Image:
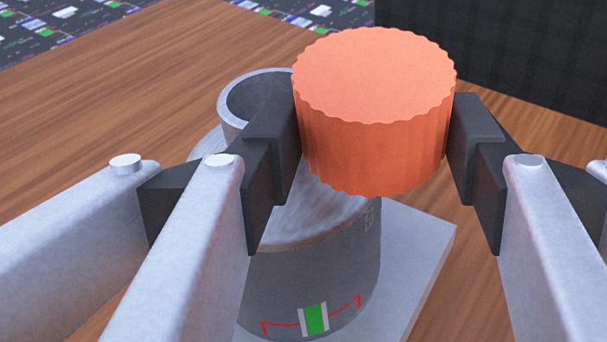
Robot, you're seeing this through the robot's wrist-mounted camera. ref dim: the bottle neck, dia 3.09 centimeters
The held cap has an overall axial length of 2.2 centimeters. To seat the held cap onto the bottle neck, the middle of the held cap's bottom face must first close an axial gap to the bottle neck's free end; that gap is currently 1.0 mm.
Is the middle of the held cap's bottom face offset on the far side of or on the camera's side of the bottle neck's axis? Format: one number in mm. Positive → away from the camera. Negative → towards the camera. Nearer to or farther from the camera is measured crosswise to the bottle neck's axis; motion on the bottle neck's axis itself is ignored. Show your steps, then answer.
Lower end at (373, 142), bottle neck at (271, 95)
Gap along the axis ≈ 1.0 mm
Pushed straight on, it lands at (373, 144)
Its miss has a component of 58.4 px towards the camera
Scale that way ≈ 2.3 px/mm
Offset = 58.4 / 2.3 = 25.4 mm
So: -25.4
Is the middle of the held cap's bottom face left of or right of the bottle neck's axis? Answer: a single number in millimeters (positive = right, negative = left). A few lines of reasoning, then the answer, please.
Lower end at (373, 142), bottle neck at (271, 95)
Gap along the axis ≈ 1.0 mm
Pushed straight on, it lands at (373, 144)
Its miss has a component of 96.7 px right
Scale that way ≈ 3.72 px/mm
Offset = 96.7 / 3.72 = 26.0 mm
So: 26.0
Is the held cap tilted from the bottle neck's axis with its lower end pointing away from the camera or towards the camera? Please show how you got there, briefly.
Lower end at (373, 142)
20 mm back along its center line: (373, 77)
If it were straight, that would be at (373, 75)
The difference has a component of 2.4 px towards the camera
At about 2.56 px/mm, that's 2.4 / 2.56 = 0.9 mm
Its back end leans asin(0.9 / 20) = 3° that way, so its lower end points away from the camera
So: Away
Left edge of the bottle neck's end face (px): (218, 100)
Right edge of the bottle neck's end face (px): (322, 91)
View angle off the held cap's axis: 46°
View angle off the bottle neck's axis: 55°
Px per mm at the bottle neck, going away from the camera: 2.0
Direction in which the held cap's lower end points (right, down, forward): [0.00, 0.73, 0.69]
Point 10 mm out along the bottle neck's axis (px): (266, 65)
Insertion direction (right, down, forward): [0.00, 0.76, 0.65]
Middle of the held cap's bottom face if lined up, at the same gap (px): (270, 92)
